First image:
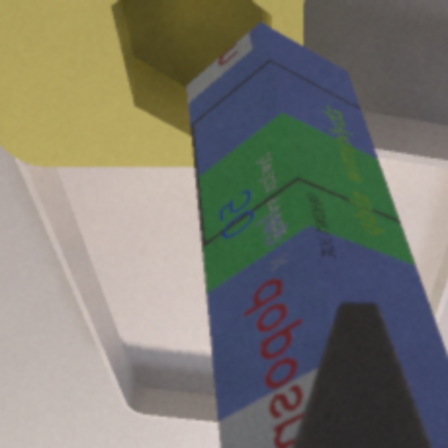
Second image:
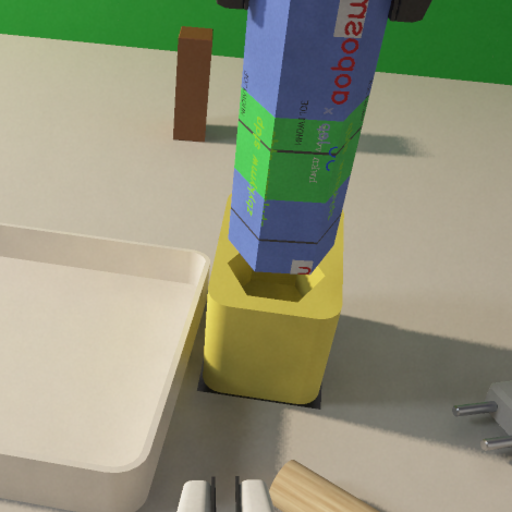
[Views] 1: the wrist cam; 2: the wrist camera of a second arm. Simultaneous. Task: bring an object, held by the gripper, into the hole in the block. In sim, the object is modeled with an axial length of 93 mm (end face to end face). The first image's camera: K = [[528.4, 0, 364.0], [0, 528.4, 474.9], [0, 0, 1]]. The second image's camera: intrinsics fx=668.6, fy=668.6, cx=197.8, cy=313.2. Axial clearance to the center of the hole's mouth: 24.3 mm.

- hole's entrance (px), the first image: (200, 62)
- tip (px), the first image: (274, 127)
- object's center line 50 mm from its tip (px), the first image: (313, 304)
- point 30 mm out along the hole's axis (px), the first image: (209, 142)
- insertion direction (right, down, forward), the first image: [-0.20, -0.87, 0.45]
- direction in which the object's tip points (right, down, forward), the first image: [-0.20, -0.87, 0.45]
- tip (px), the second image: (280, 242)
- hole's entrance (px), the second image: (275, 269)
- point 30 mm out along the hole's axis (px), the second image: (286, 204)
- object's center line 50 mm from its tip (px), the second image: (303, 104)
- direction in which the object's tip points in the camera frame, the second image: [-0.03, 0.69, 0.72]
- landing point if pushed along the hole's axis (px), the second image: (272, 293)
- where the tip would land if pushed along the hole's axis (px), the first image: (261, 65)

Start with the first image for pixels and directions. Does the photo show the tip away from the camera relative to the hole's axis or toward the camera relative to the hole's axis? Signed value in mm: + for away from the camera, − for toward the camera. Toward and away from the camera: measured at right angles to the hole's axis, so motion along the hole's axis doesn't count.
+1.4

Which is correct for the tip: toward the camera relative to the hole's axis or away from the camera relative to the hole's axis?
away

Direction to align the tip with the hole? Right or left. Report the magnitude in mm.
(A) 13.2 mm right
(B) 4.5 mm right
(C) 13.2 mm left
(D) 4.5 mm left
C

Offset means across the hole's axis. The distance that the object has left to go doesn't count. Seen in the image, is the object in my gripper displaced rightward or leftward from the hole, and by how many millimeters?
Rightward, 13.2 mm

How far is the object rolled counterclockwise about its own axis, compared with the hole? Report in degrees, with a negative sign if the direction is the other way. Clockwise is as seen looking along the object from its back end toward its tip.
+6
